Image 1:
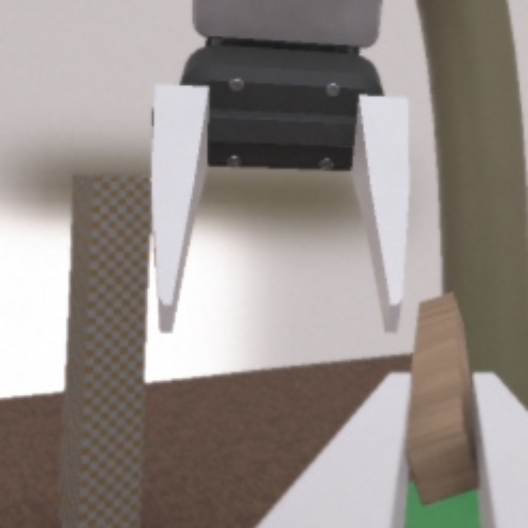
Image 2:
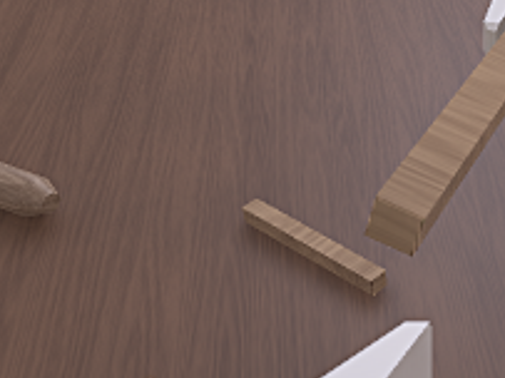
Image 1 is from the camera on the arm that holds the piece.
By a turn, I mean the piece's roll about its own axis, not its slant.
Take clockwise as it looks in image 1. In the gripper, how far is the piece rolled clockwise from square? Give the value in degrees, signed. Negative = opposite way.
-18
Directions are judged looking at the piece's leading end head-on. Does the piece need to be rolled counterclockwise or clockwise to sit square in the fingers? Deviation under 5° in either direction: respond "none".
counterclockwise
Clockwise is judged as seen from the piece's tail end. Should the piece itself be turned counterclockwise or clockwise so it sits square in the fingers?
clockwise
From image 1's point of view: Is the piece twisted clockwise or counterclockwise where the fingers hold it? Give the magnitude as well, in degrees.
counterclockwise, 18°
